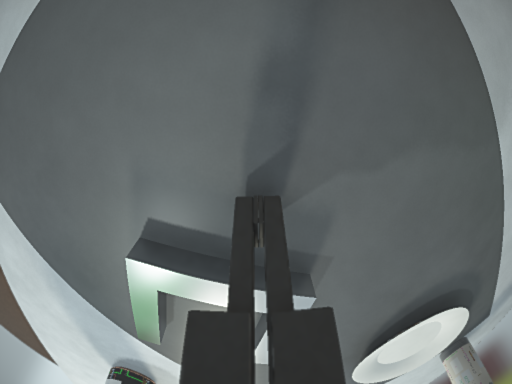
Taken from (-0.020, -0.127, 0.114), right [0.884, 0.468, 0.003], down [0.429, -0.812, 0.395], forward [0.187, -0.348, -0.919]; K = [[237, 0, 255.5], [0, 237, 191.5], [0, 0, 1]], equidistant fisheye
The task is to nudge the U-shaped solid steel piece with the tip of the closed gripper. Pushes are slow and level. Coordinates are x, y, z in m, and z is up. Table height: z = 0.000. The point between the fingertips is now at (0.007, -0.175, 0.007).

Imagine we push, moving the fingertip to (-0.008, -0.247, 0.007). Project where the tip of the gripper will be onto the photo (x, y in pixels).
(185, 283)

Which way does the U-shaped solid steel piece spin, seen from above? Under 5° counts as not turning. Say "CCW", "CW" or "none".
CCW
